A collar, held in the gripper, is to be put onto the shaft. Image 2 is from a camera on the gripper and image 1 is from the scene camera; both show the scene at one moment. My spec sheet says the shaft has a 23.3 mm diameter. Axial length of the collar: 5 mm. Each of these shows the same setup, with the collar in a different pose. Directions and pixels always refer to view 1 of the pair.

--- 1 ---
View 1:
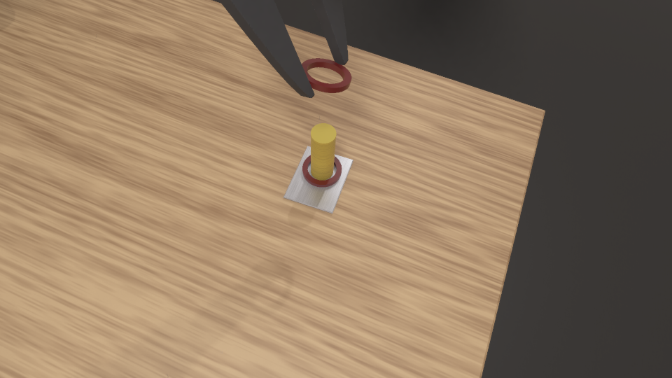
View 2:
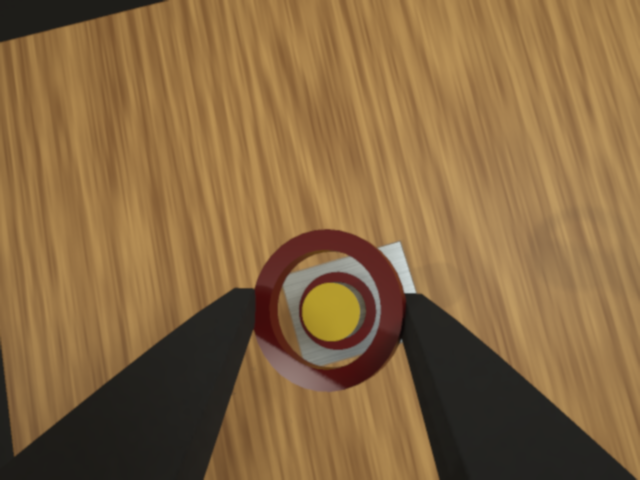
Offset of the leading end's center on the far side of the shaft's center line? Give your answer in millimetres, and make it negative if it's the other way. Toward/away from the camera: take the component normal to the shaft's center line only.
-4

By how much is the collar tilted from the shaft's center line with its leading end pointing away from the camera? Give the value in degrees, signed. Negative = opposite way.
-14

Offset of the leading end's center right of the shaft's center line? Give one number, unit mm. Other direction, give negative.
-1

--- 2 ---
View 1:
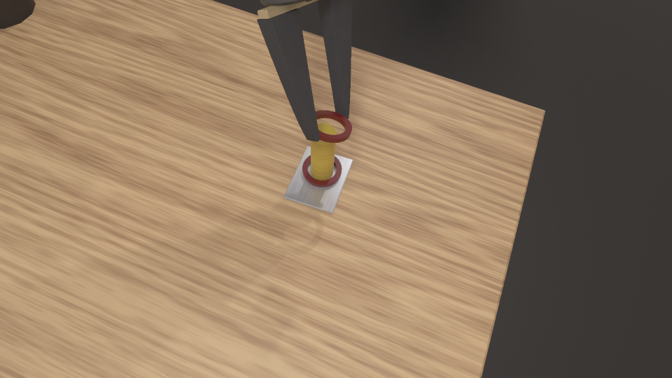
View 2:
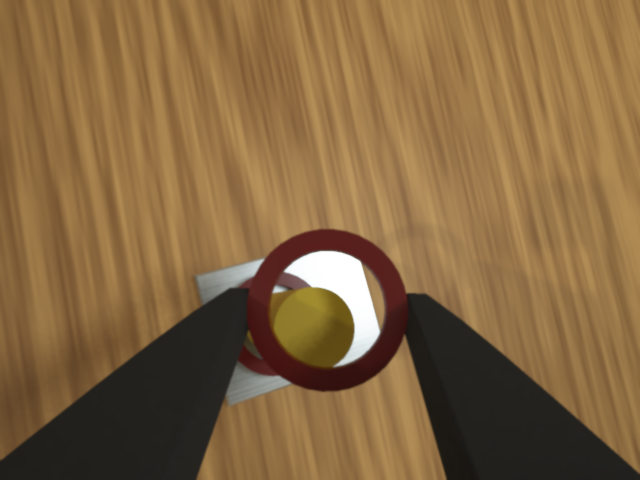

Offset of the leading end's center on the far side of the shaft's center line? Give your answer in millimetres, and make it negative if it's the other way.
-3

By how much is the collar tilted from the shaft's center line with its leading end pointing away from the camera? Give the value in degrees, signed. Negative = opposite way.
-14

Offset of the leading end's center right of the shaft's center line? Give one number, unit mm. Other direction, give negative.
5

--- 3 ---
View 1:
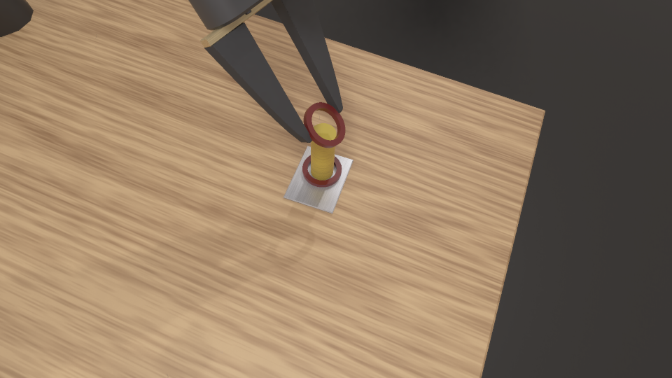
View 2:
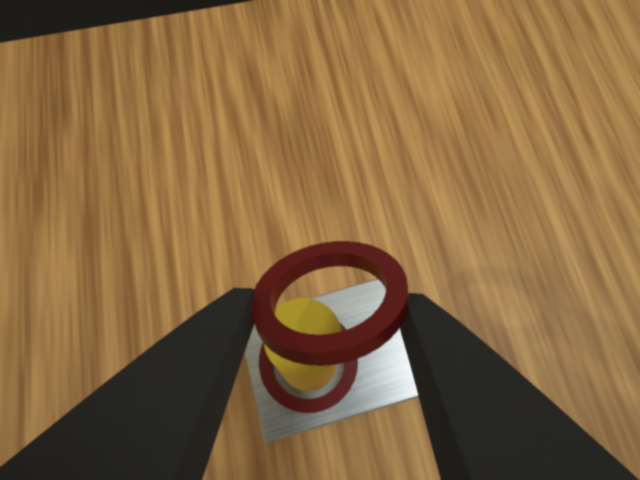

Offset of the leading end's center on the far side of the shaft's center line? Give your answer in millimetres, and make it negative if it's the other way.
-9

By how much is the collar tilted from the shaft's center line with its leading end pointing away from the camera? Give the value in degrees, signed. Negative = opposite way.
10

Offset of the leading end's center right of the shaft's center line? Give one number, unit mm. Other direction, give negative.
-1
